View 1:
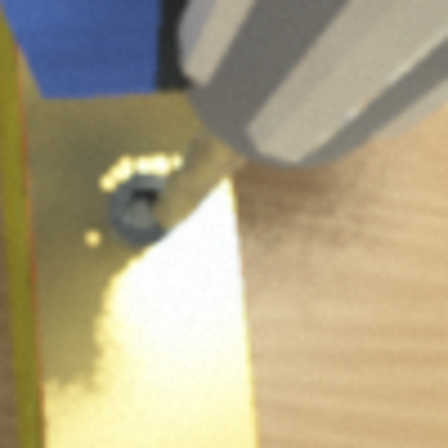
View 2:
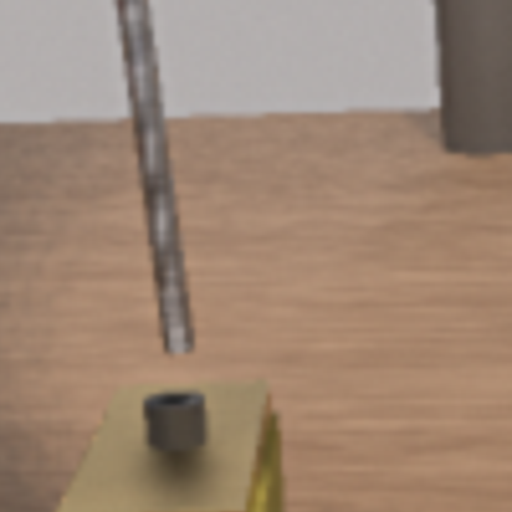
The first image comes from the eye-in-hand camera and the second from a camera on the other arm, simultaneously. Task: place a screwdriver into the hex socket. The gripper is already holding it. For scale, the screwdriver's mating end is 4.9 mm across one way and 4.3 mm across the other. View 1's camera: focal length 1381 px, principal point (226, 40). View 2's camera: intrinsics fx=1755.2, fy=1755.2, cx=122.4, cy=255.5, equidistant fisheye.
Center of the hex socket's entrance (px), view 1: (147, 207)
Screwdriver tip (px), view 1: (171, 210)
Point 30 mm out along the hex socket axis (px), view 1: (187, 171)
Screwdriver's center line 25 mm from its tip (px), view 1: (195, 179)
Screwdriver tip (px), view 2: (180, 351)
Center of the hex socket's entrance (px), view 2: (174, 399)
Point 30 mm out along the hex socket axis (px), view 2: (160, 210)
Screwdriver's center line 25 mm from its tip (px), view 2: (158, 192)
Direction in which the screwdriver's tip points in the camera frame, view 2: [0.14, 0.97, 0.18]
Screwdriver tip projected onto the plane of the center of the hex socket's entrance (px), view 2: (184, 401)
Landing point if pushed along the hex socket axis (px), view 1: (161, 218)

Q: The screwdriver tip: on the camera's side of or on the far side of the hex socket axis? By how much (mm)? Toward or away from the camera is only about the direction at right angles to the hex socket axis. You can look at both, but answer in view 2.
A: Camera's side, 1.7 mm

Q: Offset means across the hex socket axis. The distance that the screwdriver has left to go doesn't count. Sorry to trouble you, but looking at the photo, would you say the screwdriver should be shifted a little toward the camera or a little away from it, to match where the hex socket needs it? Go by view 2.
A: away

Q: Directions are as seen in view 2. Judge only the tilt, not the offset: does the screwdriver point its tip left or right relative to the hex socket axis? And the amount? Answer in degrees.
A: Right, 3°

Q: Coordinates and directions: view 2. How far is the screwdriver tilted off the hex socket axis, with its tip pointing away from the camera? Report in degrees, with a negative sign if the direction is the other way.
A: -1

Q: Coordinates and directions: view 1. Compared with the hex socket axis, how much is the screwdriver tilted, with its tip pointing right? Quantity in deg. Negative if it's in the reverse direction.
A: 4

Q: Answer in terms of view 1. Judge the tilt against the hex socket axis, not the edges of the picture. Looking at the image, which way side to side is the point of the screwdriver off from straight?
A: Right

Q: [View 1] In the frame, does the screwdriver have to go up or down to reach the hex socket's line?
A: It has to go up in the frame.

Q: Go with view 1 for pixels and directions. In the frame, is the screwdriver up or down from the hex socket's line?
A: It's down from the line in the frame.
